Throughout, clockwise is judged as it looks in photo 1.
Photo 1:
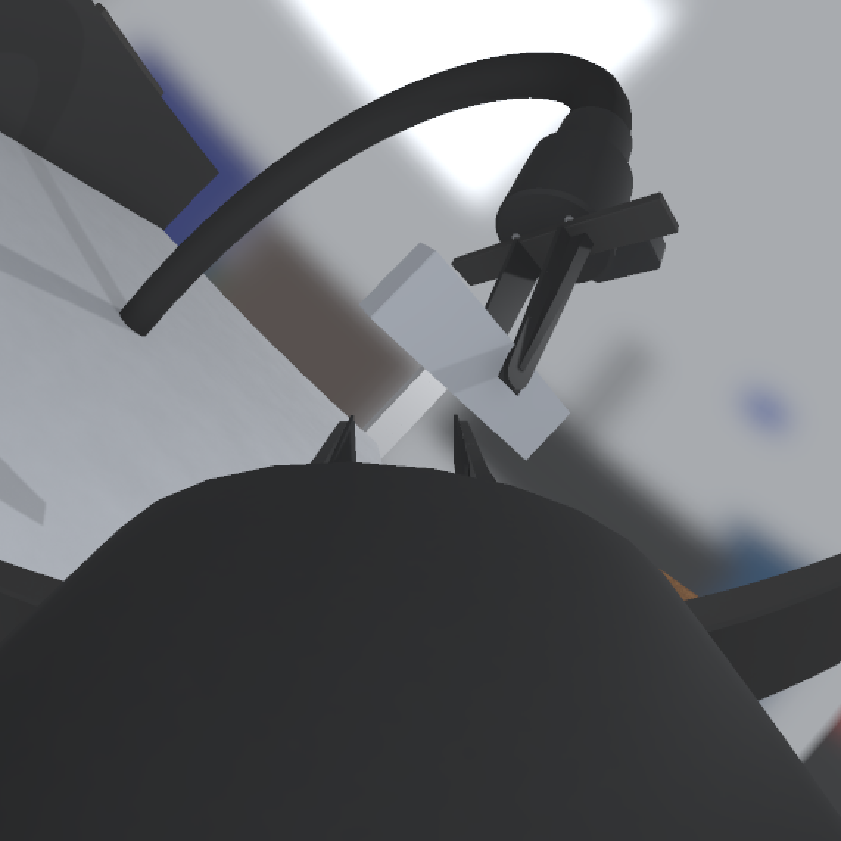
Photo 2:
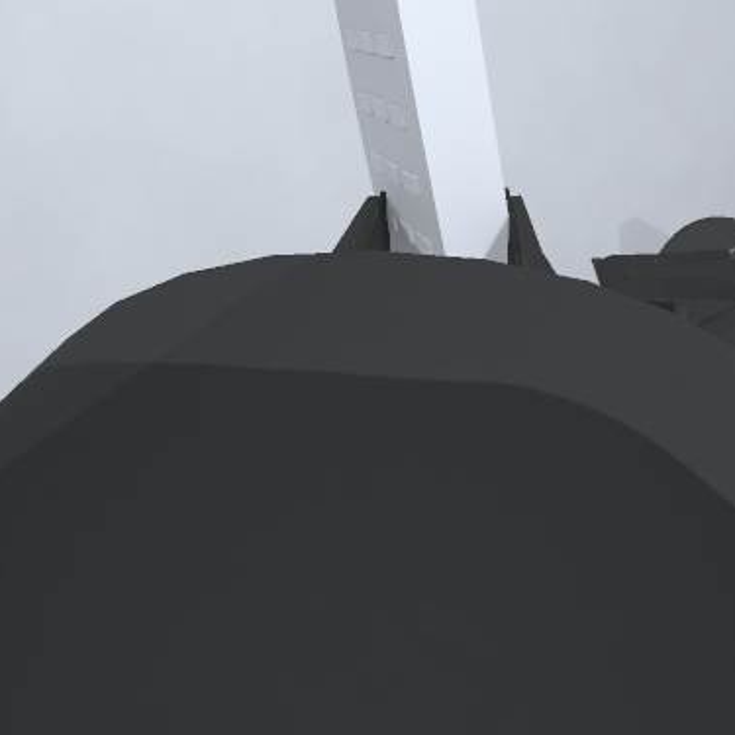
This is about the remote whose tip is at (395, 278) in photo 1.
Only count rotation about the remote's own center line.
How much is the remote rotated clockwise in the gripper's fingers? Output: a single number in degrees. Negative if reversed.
30
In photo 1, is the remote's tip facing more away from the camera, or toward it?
Toward
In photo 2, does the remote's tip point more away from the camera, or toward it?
Away
